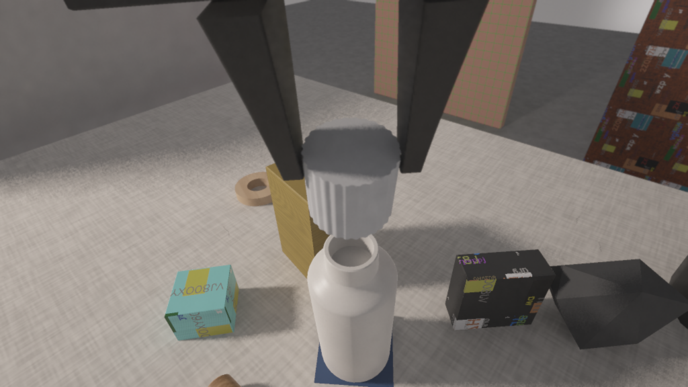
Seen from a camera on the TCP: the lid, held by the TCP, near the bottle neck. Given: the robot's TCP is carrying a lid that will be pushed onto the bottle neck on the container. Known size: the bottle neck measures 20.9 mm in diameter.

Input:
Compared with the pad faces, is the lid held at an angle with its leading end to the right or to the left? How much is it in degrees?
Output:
3.0 degrees left
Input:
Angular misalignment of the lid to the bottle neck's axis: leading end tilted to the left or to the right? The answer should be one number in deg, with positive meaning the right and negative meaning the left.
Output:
-2.0
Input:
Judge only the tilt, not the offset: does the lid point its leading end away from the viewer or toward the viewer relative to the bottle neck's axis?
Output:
Away
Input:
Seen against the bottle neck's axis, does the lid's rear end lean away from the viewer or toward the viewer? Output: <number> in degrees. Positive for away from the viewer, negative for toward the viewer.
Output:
-6.9
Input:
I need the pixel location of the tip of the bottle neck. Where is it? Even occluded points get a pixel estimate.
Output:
[351, 247]
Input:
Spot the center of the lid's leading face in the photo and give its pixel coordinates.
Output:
[350, 204]
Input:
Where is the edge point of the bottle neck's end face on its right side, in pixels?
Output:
[377, 246]
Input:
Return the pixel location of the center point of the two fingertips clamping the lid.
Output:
[351, 167]
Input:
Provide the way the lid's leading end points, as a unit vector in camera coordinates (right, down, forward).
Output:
[0.01, 0.64, 0.77]
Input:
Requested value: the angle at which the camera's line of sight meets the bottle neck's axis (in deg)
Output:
37.9
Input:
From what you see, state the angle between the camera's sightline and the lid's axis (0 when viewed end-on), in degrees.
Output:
38.1
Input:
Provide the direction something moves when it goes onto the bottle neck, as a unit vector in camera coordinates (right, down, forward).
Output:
[0.04, 0.73, 0.69]
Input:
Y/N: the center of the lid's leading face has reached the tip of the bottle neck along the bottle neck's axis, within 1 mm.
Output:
No
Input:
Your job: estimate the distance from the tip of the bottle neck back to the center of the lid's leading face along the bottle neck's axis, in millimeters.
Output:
23.1
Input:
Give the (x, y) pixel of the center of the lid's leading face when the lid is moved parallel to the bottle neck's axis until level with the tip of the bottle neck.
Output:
[352, 247]
